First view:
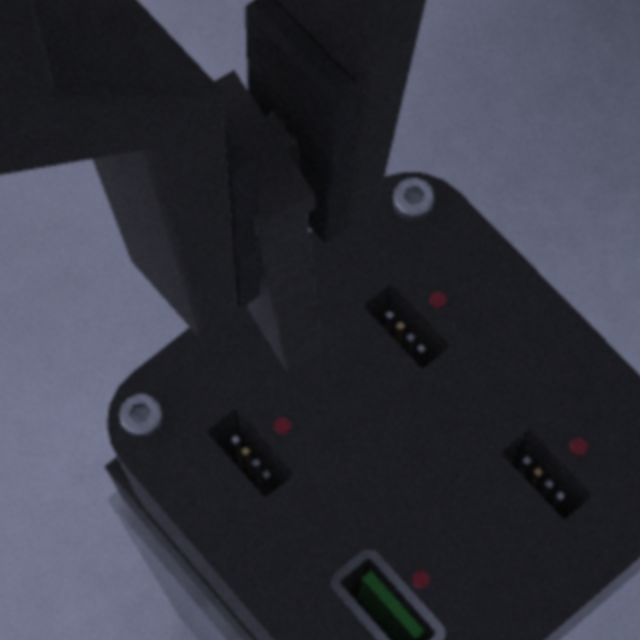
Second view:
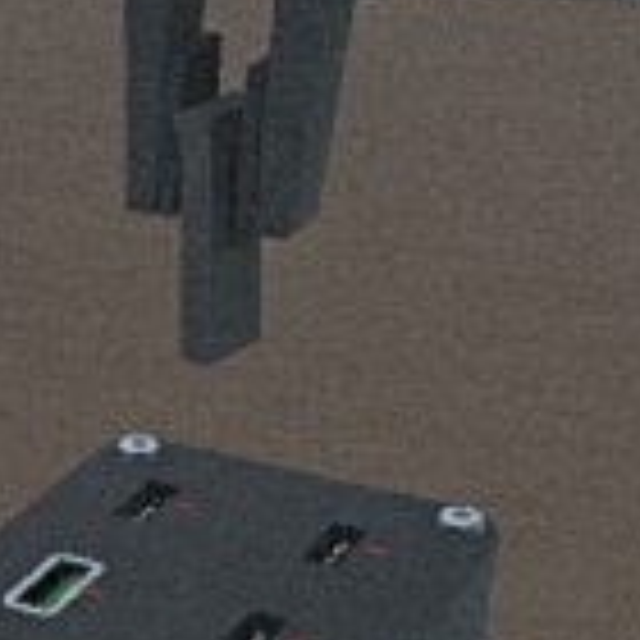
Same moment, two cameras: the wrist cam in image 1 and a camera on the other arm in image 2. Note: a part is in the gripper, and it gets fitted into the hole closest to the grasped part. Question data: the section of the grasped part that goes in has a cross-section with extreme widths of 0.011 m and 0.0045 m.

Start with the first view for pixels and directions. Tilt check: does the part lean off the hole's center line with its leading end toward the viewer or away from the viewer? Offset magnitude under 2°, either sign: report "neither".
neither

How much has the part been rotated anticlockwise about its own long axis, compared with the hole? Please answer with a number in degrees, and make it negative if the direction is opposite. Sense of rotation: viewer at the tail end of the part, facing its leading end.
-11

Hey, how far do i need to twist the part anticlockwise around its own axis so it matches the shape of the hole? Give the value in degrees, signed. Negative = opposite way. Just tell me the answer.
11

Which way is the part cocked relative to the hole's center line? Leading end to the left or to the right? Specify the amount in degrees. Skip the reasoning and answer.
Right, 4°
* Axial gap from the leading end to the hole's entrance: 20.9 mm

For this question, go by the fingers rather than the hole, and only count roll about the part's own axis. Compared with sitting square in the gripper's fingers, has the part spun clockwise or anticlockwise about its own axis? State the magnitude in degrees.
Clockwise, 11°
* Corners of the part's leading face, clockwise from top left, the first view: [235, 288], [272, 266], [324, 350], [286, 372]
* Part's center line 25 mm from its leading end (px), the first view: [252, 182]
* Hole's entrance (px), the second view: [147, 500]
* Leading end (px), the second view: [220, 351]
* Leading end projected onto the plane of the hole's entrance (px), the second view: [211, 504]
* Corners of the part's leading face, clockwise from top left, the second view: [178, 361], [230, 335], [261, 342], [209, 367]

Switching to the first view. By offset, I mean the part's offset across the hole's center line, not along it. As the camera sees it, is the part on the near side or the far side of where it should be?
the far side
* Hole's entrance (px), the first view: [250, 452]
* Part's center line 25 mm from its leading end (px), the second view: [221, 145]

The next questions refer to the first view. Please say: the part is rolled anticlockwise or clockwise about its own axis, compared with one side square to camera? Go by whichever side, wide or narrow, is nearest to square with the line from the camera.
Anticlockwise
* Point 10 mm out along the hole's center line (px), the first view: [245, 422]
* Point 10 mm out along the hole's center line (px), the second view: [150, 429]
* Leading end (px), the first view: [279, 319]
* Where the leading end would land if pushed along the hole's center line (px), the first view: [283, 397]

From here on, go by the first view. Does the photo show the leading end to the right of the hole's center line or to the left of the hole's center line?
Right

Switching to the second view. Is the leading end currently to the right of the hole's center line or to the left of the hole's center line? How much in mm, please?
Right, 8.1 mm

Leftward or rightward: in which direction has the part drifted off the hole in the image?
Rightward
